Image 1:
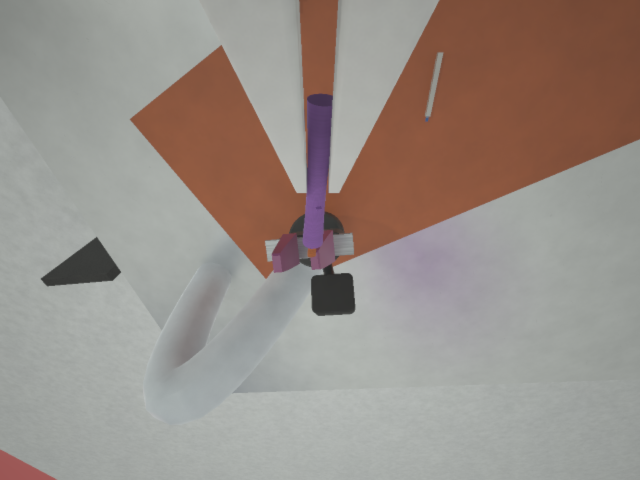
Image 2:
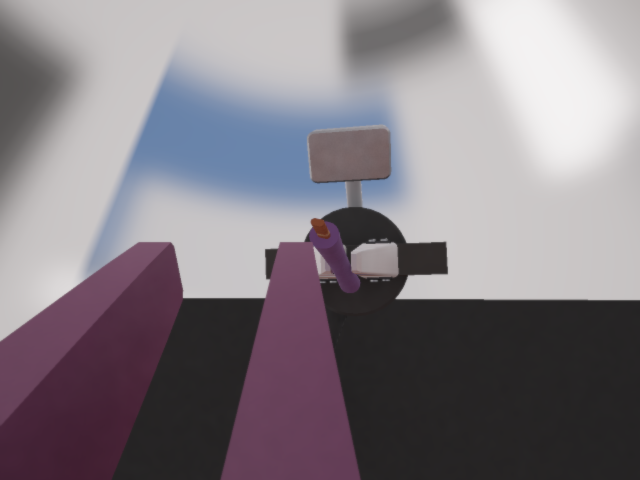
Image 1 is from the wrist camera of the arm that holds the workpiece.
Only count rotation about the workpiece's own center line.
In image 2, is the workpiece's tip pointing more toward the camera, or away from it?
toward
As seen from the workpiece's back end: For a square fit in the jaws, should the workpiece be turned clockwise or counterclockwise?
clockwise
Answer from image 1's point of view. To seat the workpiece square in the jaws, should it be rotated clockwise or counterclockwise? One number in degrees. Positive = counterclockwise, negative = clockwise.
-17
